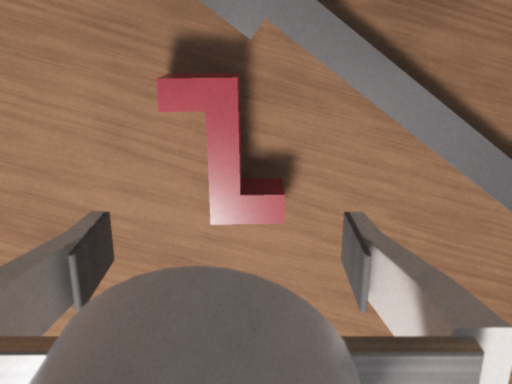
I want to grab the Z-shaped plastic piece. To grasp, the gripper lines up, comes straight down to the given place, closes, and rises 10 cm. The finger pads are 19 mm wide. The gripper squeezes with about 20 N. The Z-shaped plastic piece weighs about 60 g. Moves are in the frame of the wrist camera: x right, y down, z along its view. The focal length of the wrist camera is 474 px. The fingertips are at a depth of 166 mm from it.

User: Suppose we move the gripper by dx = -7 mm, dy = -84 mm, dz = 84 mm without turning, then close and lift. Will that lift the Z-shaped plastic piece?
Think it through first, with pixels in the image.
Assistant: Open fingertips: (148, 62) and (300, 62)
Their height above the table: 16 mm
Way in: clear.
The fingers overlap it by 15 mm from their tips.
They meet a corner or a slope.
That's too steep for friction to hold.
Answer: No.

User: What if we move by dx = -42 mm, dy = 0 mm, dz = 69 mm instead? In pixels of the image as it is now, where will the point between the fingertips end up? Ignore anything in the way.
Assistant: (151, 223)

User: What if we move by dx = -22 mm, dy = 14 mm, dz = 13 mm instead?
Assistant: (171, 270)

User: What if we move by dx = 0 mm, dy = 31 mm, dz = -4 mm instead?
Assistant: (226, 329)

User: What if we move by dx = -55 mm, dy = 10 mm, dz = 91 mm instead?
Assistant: (136, 238)
